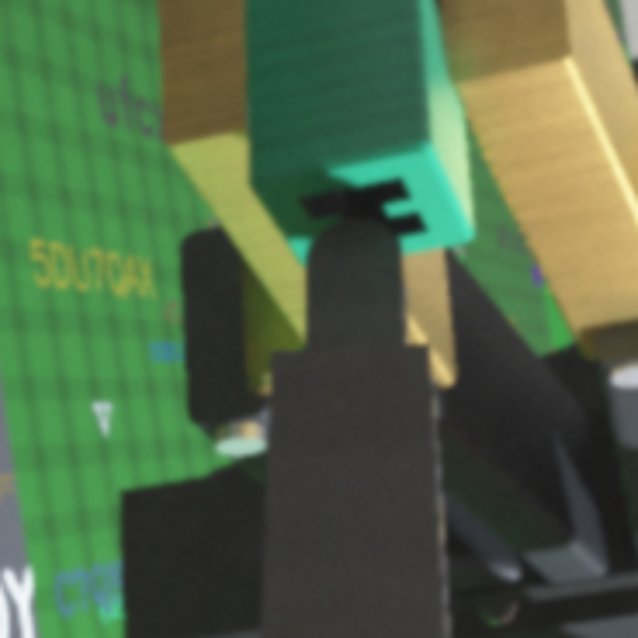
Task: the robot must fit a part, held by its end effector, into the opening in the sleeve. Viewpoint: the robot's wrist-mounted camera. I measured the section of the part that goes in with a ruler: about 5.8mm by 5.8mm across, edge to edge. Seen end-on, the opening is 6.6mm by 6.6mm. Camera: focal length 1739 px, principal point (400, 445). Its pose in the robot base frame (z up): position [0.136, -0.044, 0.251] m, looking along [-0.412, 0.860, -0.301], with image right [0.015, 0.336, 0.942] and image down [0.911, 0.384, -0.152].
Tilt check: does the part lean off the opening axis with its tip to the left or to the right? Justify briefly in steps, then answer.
Tip at (357, 233)
20 mm back along its center line: (361, 512)
If it were straight, that would be at (374, 530)
The difference has a component of 11.6 px to the left
At about 17.63 px/mm, that's 11.6 / 17.63 = 0.7 mm
Its back end leans asin(0.7 / 20) = 2° that way, so its tip points to the right
=> right
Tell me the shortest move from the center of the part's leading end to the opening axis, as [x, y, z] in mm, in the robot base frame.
[0.0, -1.3, 1.0]
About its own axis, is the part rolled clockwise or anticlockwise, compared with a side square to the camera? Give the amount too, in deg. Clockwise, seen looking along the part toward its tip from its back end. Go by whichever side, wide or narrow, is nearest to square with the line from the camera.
anticlockwise, 4 deg
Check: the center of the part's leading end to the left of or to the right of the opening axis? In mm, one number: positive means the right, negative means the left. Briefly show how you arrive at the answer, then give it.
Tip at (357, 233), opening at (364, 215)
Gap along the axis ≈ 0.3 mm
Pushed straight in, it lands at (357, 229)
Its miss has a component of 8.3 px to the left
Scale that way ≈ 16.16 px/mm
Offset = 8.3 / 16.16 = 0.5 mm
=> -0.5
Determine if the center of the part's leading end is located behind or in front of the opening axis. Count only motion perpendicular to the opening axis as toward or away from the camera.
behind
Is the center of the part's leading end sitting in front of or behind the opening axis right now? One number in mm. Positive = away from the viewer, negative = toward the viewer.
1.6
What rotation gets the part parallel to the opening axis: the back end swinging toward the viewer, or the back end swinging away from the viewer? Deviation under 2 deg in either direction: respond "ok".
away
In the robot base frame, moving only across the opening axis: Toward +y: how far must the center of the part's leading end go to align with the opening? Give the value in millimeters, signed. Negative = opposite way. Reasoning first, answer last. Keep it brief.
Move to the right ≈ 0.5 mm, along [-0.04, 0.33, 0.94]
Move away from the viewer ≈ -1.6 mm, along [0.02, 0.95, -0.33]
y: 0.5 × 0.33 + -1.6 × 0.95 = -1.4 mm
=> -1.4
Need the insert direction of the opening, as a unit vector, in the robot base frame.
[-1.00, 0.00, -0.05]
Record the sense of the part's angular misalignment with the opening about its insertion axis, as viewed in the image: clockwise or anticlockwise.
clockwise
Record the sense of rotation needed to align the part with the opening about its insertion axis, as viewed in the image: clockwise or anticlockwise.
anticlockwise
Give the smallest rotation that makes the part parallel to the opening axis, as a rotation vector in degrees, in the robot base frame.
[0, 0, 7]
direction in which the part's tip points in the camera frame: [-0.02, -0.85, 0.53]
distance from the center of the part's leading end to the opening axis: 1.6 mm
